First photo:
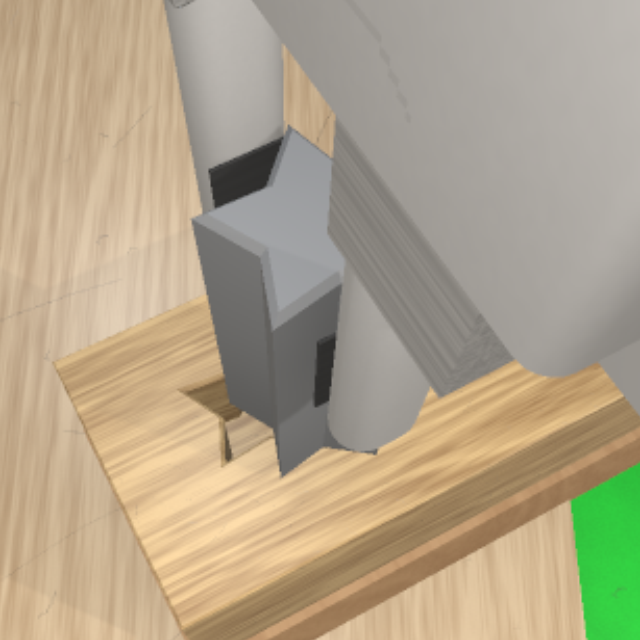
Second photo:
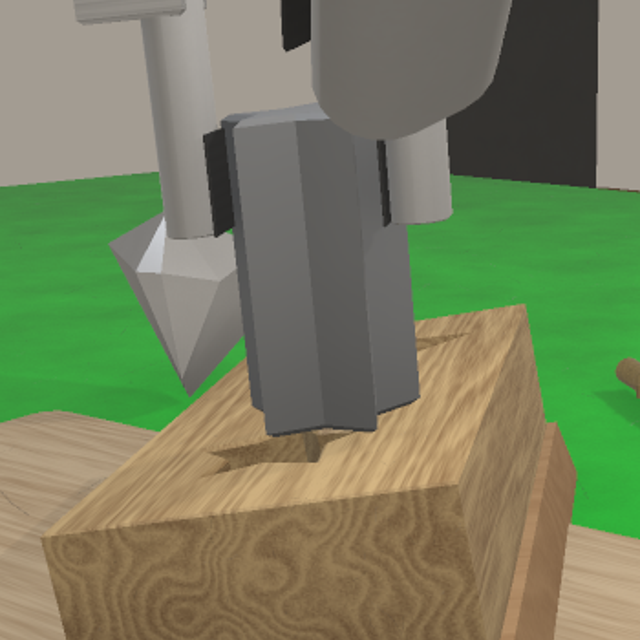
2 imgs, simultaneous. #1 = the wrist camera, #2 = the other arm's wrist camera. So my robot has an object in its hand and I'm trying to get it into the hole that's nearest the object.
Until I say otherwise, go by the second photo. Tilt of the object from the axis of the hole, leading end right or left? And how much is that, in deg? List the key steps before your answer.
Leading end at (332, 415)
50 mm back along its center line: (308, 172)
If it were straight, that would be at (282, 175)
The difference has a component of 25.6 px right
At about 5.06 px/mm, that's 25.6 / 5.06 = 5.1 mm
Its tail end leans asin(5.1 / 50) = 6° that way, so its leading end points left
Final answer: Left, 6°

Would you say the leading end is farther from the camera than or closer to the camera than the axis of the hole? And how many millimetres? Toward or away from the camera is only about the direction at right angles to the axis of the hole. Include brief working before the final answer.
The second photo: leading end at (332, 415), hole at (278, 445)
The first photo: leading end at (310, 409), hole at (262, 397)
Let g be the gap along the axis, d the offset away from the second photo's camera, and s the offset to the right in the second photo
s ≈ 12.0 mm
In the second photo it looks 3.7 mm out along the axis: 0.97 g + 0.24 d - 0.01 s = 3.7
In the first photo it looks 10.8 mm across the axis (right is positive): 0.8 d + 0.6 s = 10.8
Solving: g = 2.8 mm, d = 4.5 mm
Final answer: Farther, 4.5 mm

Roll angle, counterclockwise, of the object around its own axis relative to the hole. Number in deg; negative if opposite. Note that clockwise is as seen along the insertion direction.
4

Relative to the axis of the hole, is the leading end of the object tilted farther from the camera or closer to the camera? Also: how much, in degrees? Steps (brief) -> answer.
If it were straight, the object would be seen about 77° from end-on
It's seen about 74° from end-on
Its tail end leans 77 - 74 = 3° closer to the camera, so its leading end points farther from the camera
Final answer: Farther, 3°
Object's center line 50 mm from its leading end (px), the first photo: (318, 272)
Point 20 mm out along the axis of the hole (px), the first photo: (255, 344)
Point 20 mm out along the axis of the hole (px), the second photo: (258, 350)
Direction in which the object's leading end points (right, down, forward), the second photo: [0.10, 0.96, 0.27]
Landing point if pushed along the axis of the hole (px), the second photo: (334, 428)
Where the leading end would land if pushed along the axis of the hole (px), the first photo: (311, 415)

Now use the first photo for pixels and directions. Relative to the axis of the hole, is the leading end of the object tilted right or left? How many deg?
Left, 1°
